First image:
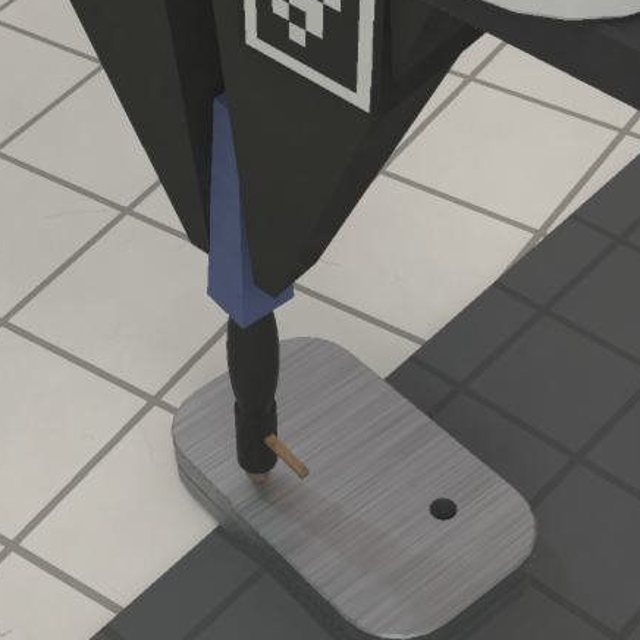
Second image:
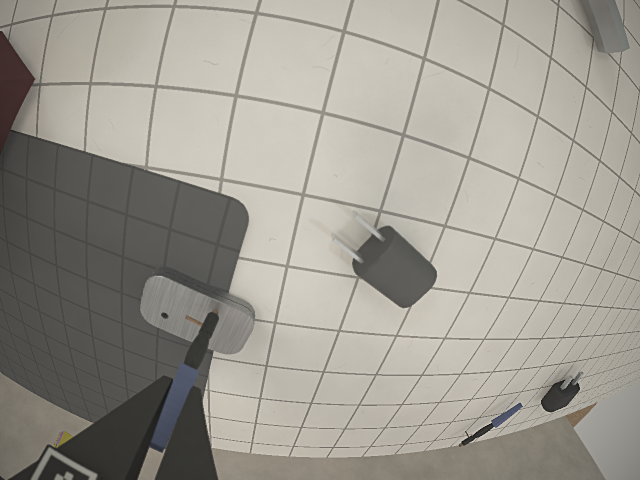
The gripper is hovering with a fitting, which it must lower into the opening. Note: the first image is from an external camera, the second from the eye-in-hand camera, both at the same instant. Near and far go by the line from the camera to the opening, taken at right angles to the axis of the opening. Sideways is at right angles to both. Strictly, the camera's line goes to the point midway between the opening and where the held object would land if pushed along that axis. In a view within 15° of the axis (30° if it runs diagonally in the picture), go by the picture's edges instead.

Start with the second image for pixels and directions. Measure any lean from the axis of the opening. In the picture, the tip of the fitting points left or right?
right
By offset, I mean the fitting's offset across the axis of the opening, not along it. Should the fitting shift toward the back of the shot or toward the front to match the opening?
Toward the back
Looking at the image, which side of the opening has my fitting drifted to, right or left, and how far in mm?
Right, 22.3 mm
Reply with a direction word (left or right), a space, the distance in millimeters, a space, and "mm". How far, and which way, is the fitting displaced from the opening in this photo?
right 22.3 mm
